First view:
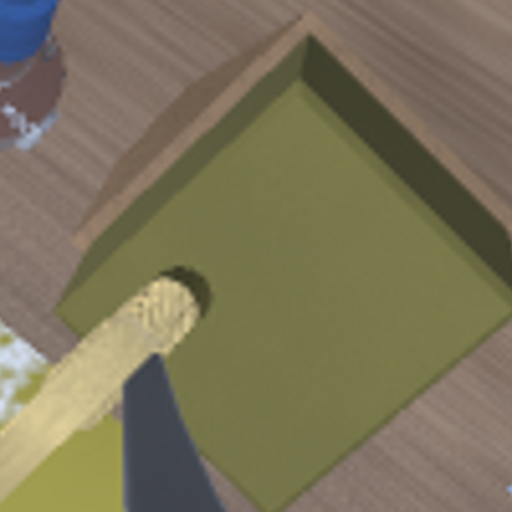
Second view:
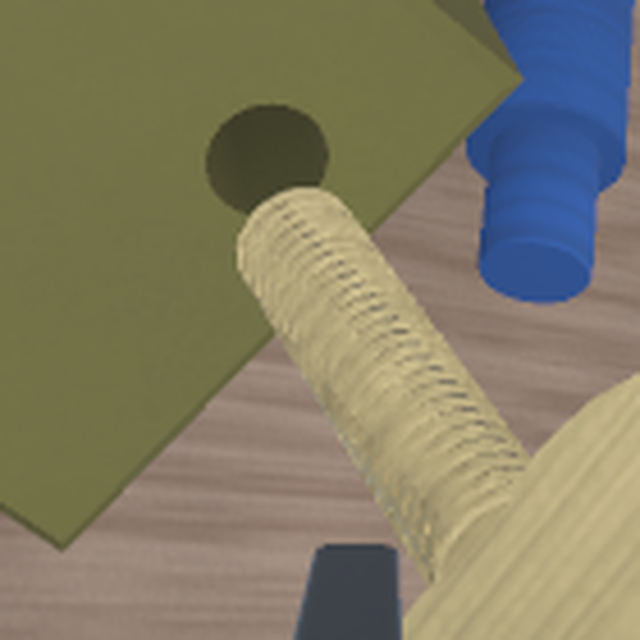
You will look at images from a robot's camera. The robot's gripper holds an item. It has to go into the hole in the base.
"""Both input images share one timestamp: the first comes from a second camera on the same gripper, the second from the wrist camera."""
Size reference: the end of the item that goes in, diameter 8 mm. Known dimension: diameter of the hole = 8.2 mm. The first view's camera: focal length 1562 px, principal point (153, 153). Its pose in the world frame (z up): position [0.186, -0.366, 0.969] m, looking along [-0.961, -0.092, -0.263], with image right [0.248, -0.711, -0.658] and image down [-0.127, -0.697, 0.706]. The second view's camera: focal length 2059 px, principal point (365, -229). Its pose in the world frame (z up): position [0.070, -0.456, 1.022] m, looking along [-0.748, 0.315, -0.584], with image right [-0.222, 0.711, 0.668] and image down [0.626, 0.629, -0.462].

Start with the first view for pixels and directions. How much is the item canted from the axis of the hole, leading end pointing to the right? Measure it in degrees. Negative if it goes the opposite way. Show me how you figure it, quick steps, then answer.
Leading end at (168, 307)
50 mm back along its center line: (0, 466)
If it were straight, that would be at (100, 494)
The difference has a component of 103.7 px to the left
At about 10.24 px/mm, that's 103.7 / 10.24 = 10.1 mm
Its back end leans asin(10.1 / 50) = 12° that way, so its leading end points to the right
Answer: 12
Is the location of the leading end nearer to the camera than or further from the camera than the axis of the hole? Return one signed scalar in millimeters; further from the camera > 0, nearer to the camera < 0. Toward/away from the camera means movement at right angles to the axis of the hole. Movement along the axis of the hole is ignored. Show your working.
The first view: leading end at (168, 307), hole at (181, 296)
The second view: leading end at (293, 240), hole at (267, 160)
Let g be the gap along the axis, d the offset away from the first view's camera, and s the offset to the right in the first view
s ≈ -1.1 mm
In the first view it looks 1.9 mm out along the axis: 0.38 g + 0.93 d + 0.01 s = 1.9
In the second view it looks 5.2 mm out along the axis: 0.47 g - 0.76 d - 0.45 s = 5.2
Solving: g = 8.0 mm, d = -1.2 mm
Answer: -1.2
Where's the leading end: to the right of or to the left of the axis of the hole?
Left
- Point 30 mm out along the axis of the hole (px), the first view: (148, 389)
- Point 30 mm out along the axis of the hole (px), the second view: (337, 423)
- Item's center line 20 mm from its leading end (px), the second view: (416, 424)
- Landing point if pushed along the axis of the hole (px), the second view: (277, 180)
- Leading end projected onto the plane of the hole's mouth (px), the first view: (176, 285)
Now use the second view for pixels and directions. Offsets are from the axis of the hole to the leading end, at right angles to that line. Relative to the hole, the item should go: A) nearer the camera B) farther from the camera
A
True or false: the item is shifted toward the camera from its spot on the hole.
False
